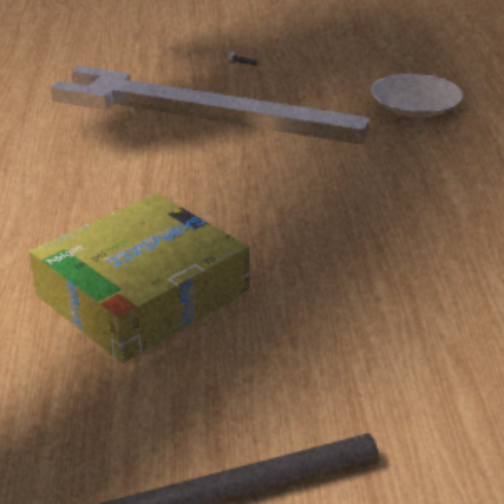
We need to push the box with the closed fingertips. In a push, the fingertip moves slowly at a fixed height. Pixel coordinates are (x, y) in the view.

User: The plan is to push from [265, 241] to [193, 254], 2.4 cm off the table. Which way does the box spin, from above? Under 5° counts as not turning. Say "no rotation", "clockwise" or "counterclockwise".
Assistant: no rotation
